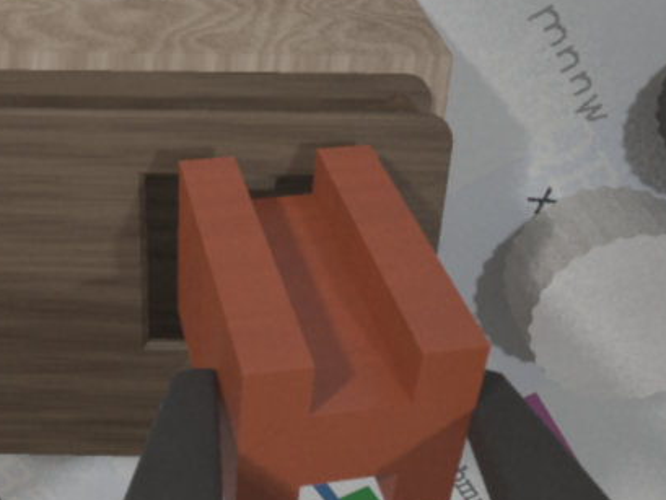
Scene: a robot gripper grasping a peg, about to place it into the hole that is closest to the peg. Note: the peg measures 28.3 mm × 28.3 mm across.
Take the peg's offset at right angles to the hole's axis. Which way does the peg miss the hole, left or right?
right

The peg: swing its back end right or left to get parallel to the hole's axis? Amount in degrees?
10° left

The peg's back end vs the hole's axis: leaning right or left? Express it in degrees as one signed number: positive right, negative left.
10

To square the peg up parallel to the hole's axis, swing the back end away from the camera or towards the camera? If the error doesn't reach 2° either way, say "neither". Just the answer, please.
Towards

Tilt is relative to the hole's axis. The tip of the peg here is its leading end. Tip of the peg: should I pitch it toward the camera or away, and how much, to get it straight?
Away, 9°

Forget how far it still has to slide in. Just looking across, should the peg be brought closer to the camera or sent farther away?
farther away

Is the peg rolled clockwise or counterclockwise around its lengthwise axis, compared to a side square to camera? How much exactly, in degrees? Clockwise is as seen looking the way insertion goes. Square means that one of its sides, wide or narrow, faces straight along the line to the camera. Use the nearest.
20° clockwise

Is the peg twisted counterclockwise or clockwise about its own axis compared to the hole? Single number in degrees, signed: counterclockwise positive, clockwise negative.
0
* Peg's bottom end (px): (269,230)
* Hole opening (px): (244,266)
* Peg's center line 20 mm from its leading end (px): (305,319)
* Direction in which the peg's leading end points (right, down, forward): [-0.17, -0.57, 0.81]
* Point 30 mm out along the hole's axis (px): (250,386)
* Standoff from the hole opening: 5 mm
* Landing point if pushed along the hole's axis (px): (268,215)
